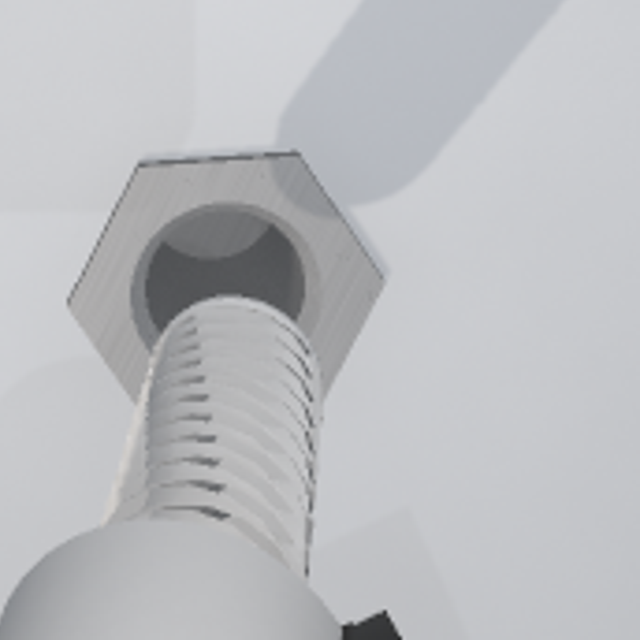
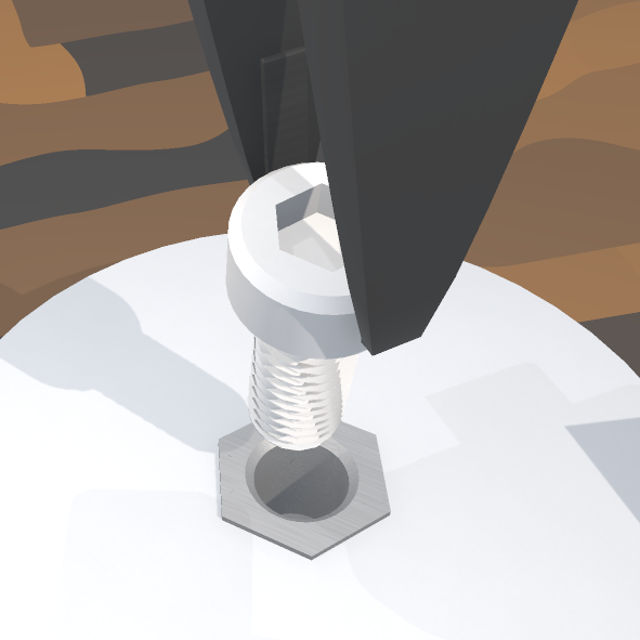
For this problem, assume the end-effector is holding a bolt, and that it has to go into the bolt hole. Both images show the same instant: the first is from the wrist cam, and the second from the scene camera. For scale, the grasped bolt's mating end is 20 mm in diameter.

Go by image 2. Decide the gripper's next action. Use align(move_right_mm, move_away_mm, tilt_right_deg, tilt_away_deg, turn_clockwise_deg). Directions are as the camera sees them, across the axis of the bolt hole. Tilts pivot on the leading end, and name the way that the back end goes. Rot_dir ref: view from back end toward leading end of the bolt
align(2.9, 0.8, -2, 11, 0)
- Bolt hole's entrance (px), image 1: (226, 295)
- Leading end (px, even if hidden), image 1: (237, 373)
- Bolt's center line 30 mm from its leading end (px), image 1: (201, 566)
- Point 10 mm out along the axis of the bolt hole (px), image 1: (232, 337)
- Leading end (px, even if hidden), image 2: (294, 409)
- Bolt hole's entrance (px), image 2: (301, 474)
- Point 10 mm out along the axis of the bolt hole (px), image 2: (304, 446)
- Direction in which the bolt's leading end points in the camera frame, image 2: [-0.02, 0.56, 0.83]
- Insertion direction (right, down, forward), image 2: [0.00, 0.71, 0.71]
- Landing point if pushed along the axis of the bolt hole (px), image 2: (288, 475)
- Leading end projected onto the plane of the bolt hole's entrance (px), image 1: (223, 273)
